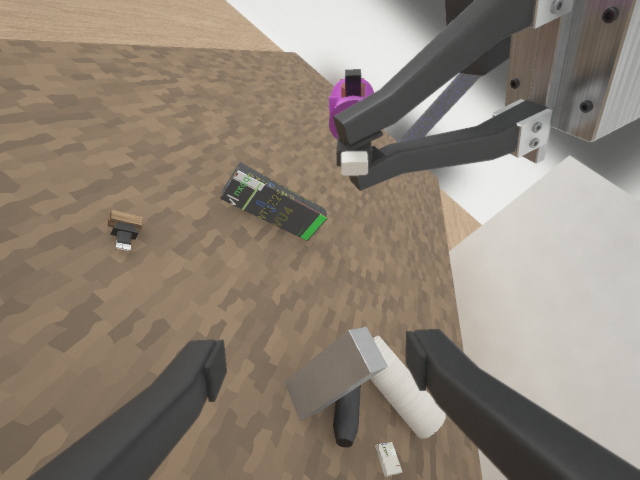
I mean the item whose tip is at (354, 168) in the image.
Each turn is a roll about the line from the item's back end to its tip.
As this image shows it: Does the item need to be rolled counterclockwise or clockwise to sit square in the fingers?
counterclockwise
